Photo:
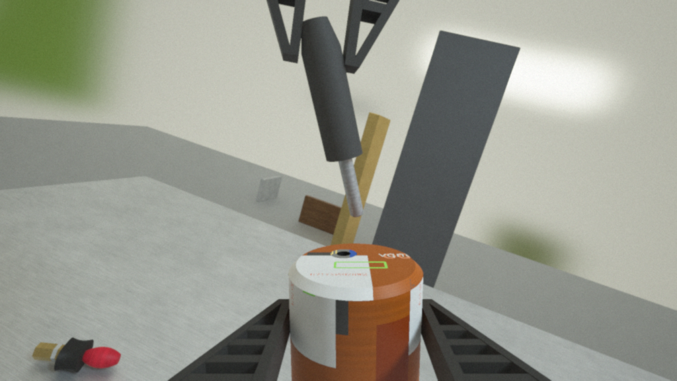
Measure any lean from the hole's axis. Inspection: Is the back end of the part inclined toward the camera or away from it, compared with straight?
The back end is inclined 8° toward the camera.
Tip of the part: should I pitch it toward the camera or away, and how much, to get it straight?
Toward, 8°
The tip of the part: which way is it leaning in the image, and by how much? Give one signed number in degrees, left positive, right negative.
-12°
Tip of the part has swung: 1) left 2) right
2
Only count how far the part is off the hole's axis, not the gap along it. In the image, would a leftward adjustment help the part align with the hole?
Yes
